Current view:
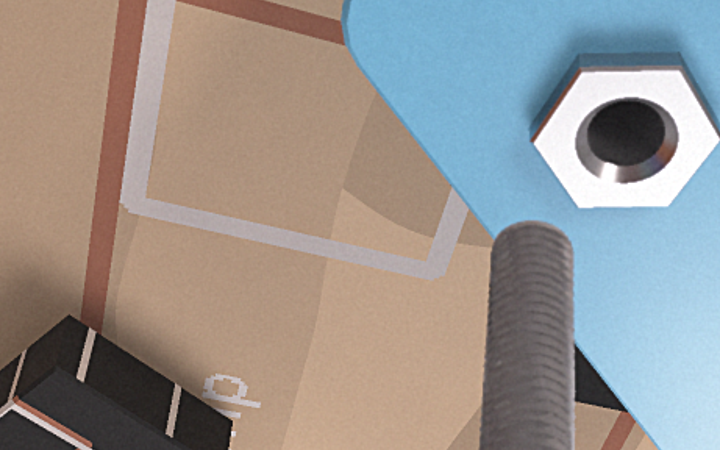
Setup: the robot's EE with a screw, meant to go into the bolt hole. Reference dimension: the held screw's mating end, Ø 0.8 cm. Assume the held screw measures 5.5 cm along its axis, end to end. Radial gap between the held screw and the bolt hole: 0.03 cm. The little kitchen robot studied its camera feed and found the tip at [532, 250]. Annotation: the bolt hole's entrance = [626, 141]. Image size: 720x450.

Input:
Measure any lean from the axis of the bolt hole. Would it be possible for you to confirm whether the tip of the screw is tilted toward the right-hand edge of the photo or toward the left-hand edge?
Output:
It is tilted toward the right-hand edge.
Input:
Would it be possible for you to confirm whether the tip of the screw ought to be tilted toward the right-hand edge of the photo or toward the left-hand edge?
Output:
It ought to be tilted toward the left-hand edge.
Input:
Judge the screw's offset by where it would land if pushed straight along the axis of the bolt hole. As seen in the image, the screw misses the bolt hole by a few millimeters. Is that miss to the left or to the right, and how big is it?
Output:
To the left, 10.4 mm
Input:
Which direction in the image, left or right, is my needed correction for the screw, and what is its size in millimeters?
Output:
Right, 10.4 mm
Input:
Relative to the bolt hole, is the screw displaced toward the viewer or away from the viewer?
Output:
Toward the viewer
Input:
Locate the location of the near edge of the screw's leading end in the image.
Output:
[528, 218]
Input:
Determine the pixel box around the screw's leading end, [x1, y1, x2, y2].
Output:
[491, 219, 572, 281]
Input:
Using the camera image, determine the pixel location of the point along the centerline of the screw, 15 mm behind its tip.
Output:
[529, 363]
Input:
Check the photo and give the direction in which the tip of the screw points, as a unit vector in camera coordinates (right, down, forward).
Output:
[0.01, -0.75, 0.66]
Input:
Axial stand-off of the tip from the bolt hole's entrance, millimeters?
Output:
23.7 mm
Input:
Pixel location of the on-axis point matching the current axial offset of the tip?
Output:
[645, 288]
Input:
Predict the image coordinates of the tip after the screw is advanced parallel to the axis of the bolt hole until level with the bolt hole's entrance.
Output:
[525, 104]
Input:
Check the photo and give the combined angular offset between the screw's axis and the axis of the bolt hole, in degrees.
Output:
2.8
